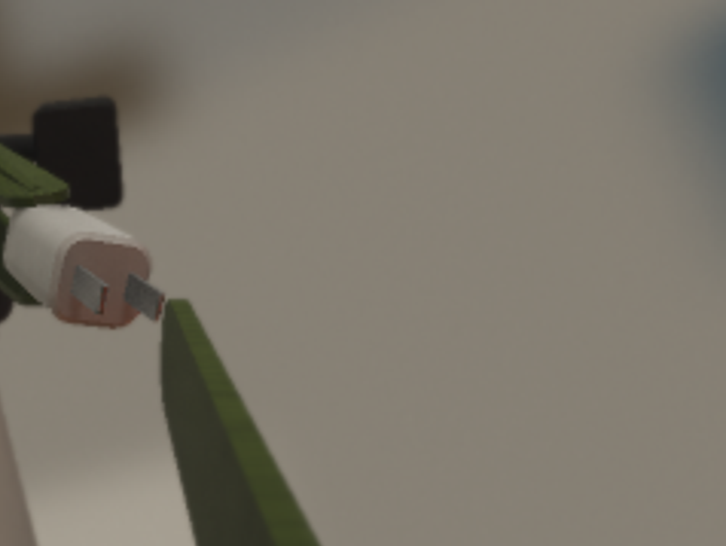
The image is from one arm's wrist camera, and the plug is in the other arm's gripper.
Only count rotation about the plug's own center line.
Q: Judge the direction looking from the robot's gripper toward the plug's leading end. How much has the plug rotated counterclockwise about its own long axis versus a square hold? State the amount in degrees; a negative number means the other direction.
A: 19
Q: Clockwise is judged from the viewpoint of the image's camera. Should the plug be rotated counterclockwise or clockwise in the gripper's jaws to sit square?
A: Counterclockwise
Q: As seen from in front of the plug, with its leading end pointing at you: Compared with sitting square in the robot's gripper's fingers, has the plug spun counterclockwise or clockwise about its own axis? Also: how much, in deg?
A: 19° clockwise
